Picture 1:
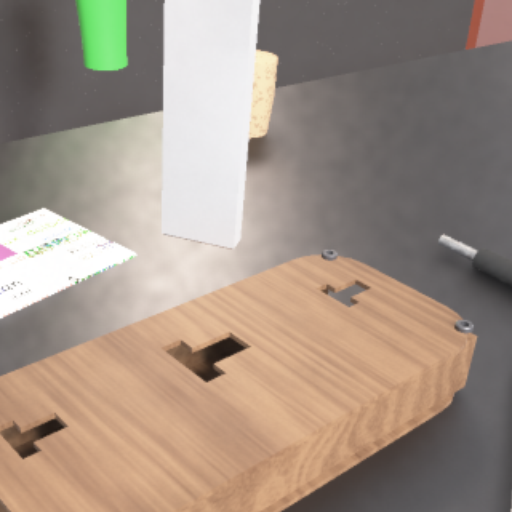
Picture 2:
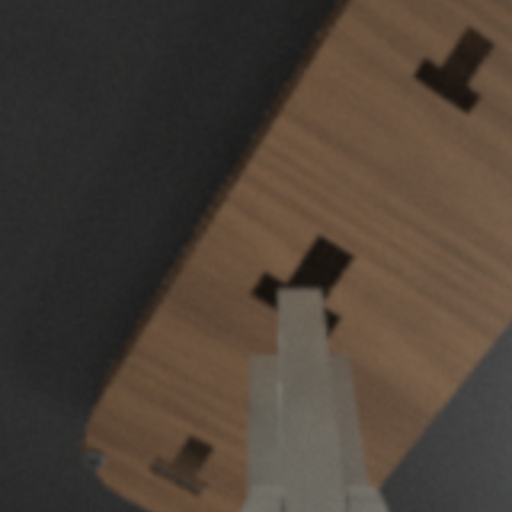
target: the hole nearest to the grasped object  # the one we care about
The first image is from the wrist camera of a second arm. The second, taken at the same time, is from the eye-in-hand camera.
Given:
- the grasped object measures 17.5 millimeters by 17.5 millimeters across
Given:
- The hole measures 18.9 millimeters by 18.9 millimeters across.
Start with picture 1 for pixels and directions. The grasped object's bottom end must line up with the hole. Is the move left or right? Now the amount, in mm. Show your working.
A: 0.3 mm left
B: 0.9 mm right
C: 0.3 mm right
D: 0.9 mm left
Tip at (209,227), hole at (212,351)
Gap along the axis ≈ 33.3 mm
Pushed straight in, it lands at (209,343)
Its miss has a component of 3.3 px left
Scale that way ≈ 3.84 px/mm
Offset = 3.3 / 3.84 = 0.9 mm
=> B
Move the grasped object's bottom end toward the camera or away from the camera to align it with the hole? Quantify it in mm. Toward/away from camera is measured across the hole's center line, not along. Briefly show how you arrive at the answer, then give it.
Picture 1: tip at (209,227), hole at (212,351)
Picture 2: tip at (299,334), hole at (312,282)
Let g be the gap along the axis, d the offset away from picture 1's camera, and s the offset to the right in picture 1
s ≈ -0.8 mm
In picture 1 it looks 29.5 mm out along the axis: 0.82 g + 0.57 d = 29.5
In picture 2 it looks 9.2 mm out along the axis: 0.37 g - 0.88 d - 0.31 s = 9.2
Solving: g = 33.3 mm, d = 3.8 mm
=> 3.8 mm toward
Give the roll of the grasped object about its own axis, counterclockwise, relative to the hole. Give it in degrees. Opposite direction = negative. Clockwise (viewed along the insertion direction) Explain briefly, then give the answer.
Across its tip, its midline runs from (177,220) to (242,234)
Matched to the hole, that would run from (188,213) to (231,241)
So it's rolled about 32° counterclockwise
=> +32
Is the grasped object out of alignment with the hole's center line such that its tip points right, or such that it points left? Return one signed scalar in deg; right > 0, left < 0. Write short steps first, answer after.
Tip at (209,227)
30 mm back along its center line: (216,99)
If it were straight, that would be at (210,98)
The difference has a component of 6.1 px right
At about 4.68 px/mm, that's 6.1 / 4.68 = 1.3 mm
Its tail end leans asin(1.3 / 30) = 2° that way, so its tip points left
=> -2
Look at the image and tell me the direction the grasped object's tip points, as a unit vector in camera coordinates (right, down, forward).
[-0.07, 0.78, 0.62]
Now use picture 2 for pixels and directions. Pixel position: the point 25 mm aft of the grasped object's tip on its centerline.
(303,399)
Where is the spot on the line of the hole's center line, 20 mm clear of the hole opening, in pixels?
(311,321)
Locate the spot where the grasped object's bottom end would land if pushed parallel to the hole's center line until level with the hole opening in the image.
(302,266)
